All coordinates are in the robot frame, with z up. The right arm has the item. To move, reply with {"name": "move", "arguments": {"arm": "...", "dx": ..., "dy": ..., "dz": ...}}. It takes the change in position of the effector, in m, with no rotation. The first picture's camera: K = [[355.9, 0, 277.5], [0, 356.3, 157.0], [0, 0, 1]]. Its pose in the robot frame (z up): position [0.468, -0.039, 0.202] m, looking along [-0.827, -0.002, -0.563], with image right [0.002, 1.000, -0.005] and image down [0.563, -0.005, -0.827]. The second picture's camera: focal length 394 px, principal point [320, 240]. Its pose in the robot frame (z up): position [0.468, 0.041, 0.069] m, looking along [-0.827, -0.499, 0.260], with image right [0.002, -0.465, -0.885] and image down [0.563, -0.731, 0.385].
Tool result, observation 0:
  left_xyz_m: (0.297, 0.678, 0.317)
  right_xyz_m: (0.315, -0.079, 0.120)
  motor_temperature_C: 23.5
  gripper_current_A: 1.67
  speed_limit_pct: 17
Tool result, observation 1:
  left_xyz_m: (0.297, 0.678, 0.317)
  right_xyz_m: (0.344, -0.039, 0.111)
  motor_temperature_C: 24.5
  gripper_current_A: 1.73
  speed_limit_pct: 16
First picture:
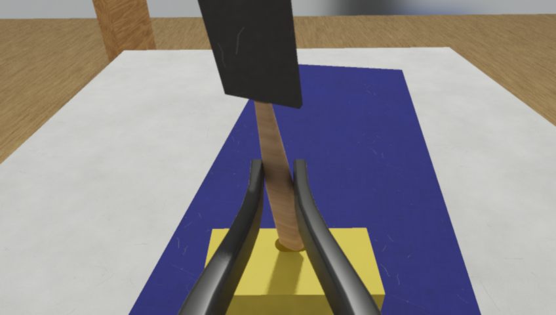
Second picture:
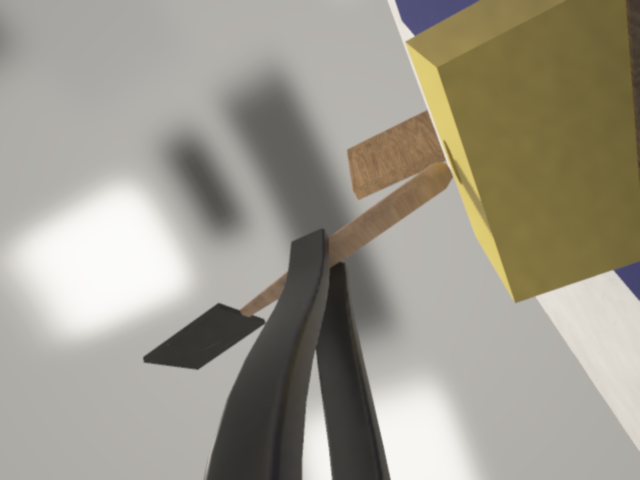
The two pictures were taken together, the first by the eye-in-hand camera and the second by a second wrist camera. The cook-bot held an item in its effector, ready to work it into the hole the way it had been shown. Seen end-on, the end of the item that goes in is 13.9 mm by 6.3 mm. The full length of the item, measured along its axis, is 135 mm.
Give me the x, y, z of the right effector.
(0.344, -0.039, 0.111)
